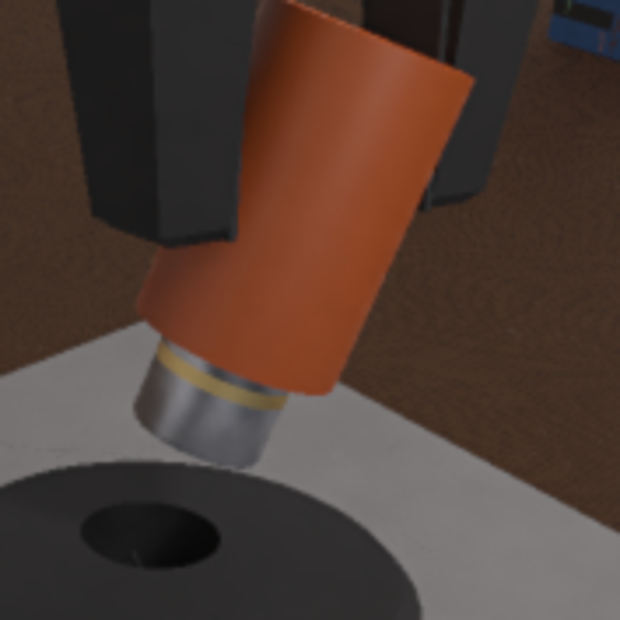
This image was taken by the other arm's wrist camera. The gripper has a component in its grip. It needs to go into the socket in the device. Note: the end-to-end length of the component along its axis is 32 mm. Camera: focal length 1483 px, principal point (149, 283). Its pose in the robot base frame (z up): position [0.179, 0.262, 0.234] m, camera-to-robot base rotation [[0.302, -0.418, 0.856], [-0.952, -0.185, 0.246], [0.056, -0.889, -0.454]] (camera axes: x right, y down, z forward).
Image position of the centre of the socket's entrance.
(150, 534)
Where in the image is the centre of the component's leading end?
(194, 435)
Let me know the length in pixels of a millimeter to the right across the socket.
13.0
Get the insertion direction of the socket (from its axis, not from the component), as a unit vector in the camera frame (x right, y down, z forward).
[-0.07, 0.95, 0.31]
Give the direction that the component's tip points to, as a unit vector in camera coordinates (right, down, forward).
[-0.38, 0.90, 0.22]
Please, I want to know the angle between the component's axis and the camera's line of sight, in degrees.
73
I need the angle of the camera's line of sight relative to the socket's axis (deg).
62
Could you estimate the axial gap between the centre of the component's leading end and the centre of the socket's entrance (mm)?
8
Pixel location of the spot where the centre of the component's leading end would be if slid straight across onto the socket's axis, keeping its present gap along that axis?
(157, 436)
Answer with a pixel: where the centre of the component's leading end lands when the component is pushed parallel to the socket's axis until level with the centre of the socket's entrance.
(187, 532)
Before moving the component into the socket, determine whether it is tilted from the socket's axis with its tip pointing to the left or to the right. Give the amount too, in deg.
18 degrees left
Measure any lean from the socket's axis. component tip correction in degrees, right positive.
18
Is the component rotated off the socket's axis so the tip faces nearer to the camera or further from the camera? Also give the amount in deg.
5 degrees nearer
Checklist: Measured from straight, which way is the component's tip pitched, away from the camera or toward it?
The tip is pitched 5° toward the camera.
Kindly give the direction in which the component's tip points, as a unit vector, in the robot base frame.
[-0.30, 0.25, -0.92]
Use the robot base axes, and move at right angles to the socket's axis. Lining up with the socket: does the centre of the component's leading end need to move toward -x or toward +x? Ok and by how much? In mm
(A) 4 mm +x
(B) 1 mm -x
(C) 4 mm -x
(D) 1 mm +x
B
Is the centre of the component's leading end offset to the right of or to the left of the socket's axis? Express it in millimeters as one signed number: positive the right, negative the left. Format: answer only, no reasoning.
+3
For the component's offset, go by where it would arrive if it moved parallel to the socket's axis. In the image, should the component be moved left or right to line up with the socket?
Left
